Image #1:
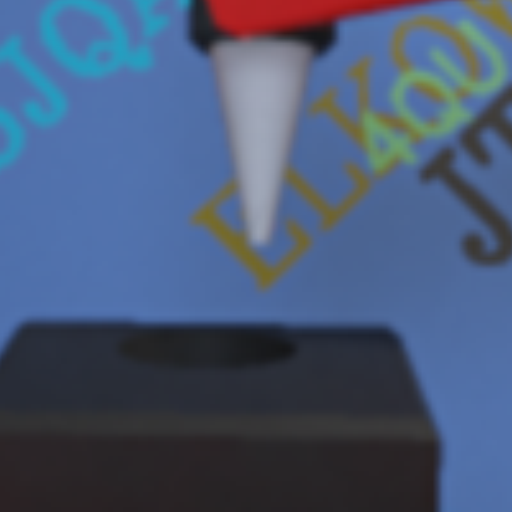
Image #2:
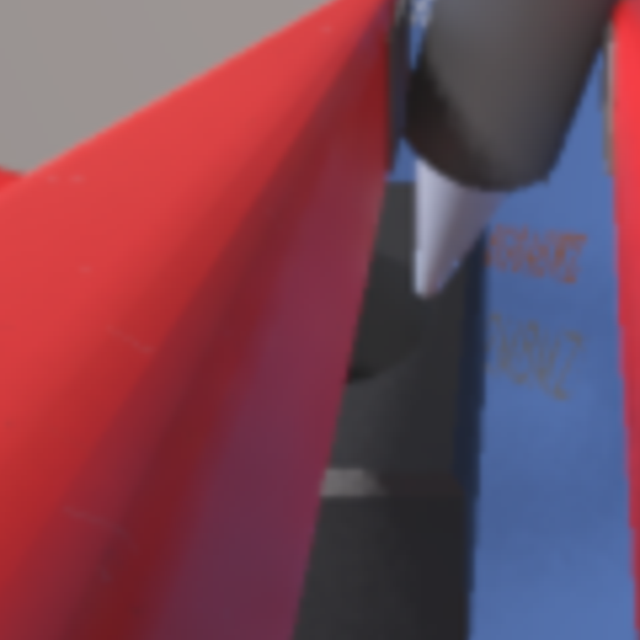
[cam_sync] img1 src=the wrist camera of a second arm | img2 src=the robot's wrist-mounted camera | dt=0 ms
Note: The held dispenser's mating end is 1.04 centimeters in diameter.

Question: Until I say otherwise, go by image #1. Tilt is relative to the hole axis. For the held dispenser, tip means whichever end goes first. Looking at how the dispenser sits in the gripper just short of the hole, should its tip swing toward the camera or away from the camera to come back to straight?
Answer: Its tip should swing 14.7° away from the camera.

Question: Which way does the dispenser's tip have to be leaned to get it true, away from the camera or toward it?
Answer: Away

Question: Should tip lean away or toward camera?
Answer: away

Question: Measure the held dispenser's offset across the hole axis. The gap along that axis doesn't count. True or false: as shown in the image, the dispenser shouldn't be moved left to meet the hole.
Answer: False

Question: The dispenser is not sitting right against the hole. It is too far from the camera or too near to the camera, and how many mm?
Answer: Too far from the camera, by 9 mm.

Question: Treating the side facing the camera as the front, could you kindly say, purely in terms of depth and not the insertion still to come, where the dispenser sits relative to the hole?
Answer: Behind it

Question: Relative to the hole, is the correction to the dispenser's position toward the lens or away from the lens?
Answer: Toward the lens
